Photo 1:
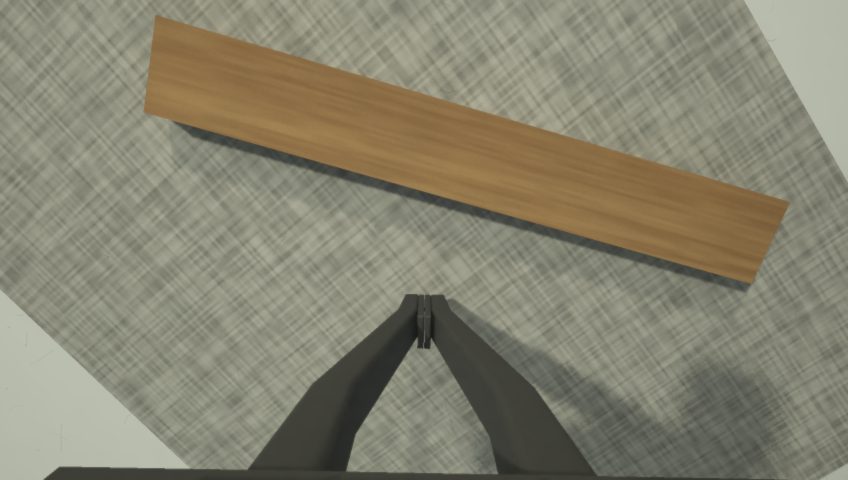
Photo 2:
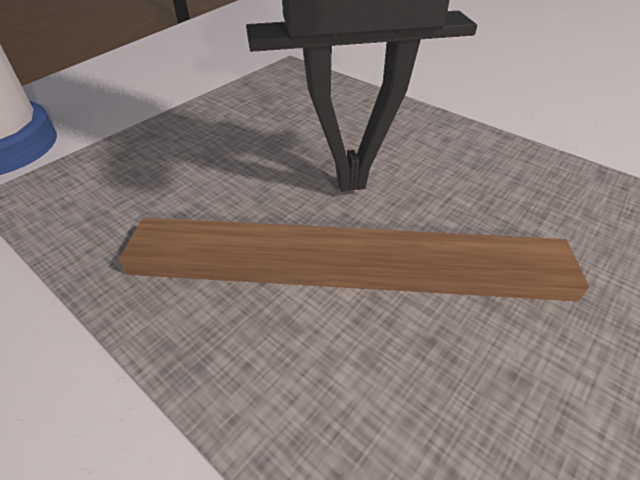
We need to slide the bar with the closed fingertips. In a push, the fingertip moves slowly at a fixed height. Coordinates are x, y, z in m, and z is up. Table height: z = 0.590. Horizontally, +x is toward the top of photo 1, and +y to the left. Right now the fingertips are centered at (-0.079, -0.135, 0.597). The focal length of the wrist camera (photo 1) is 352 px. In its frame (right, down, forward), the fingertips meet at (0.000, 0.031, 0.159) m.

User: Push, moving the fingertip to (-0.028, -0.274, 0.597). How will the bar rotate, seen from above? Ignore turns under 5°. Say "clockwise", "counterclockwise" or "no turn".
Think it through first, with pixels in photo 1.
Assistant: The push goes from (424, 308) to (753, 194).
In photo 1, it goes mostly right.
The center of mass is at (470, 158).
The push's line passes below the center of mass.
Pushing right, below the center of mass, turns it counterclockwise.
Answer: counterclockwise

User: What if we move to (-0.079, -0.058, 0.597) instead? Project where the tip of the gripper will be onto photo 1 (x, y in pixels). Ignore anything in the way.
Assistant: (256, 308)
